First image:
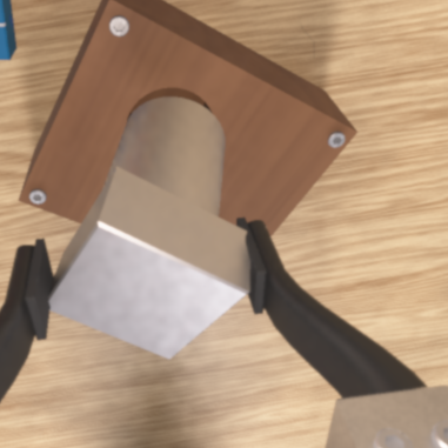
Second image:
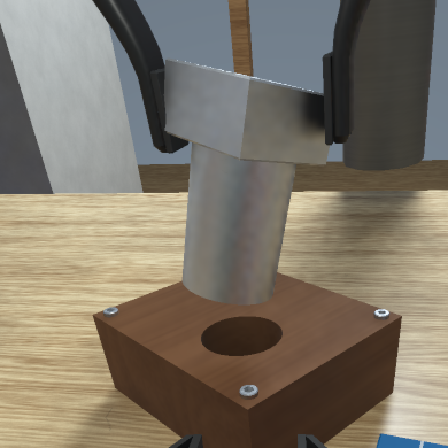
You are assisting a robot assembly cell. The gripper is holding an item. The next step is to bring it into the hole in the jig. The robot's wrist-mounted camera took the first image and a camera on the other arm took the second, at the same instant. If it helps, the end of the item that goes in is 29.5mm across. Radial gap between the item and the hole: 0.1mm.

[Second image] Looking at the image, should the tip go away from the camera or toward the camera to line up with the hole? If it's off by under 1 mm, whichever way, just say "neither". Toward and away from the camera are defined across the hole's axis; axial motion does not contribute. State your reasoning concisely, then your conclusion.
The second image: tip at [228, 285], hole at [241, 334]
The first image: tip at [174, 141], hole at [170, 129]
Let g be the gap along the axis, d the offset away from the second image's camera, and s the offset to the right in the second image
s ≈ -2.7 mm
In the second image it looks 16.0 mm out along the axis: 0.88 g + 0.48 d = 16.0
In the first image it looks 3.6 mm out along the axis: 0.46 g + 0.85 d + 0.25 s = 3.6
Solving: g = 21.9 mm, d = -6.8 mm
So: away

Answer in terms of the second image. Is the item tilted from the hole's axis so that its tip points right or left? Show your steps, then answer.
Tip at [228, 285]
50 mm back along its center line: [250, 107]
If it were straight, that would be at [207, 105]
The difference has a component of 43.4 px right
At about 3.77 px/mm, that's 43.4 / 3.77 = 11.5 mm
Its back end leans asin(11.5 / 50) = 13° that way, so its tip points left
So: left

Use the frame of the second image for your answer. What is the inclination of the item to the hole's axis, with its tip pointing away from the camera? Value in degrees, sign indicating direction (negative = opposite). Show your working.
If it were straight, the item would be seen about 67° from end-on
It's seen about 70° from end-on
Its back end leans 70 - 67 = 3° away from the camera, so its tip points toward the camera
So: -3

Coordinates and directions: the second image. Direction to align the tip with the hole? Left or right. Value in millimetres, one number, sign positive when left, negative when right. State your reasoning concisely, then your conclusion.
Tip at [228, 285], hole at [241, 334]
Gap along the axis ≈ 22.0 mm
Pushed straight in, it lands at [235, 345]
Its miss has a component of 7.6 px left
Scale that way ≈ 2.79 px/mm
Offset = 7.6 / 2.79 = 2.7 mm
So: -2.7

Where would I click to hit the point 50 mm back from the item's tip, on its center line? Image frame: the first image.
[144, 275]

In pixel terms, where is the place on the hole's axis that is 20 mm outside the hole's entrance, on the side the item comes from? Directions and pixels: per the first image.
[174, 160]

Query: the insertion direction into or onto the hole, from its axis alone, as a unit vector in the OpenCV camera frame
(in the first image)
[-0.07, -0.58, 0.81]

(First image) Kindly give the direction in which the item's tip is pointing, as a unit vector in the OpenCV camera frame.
[0.13, -0.67, 0.73]

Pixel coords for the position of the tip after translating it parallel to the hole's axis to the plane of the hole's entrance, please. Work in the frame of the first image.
[169, 108]
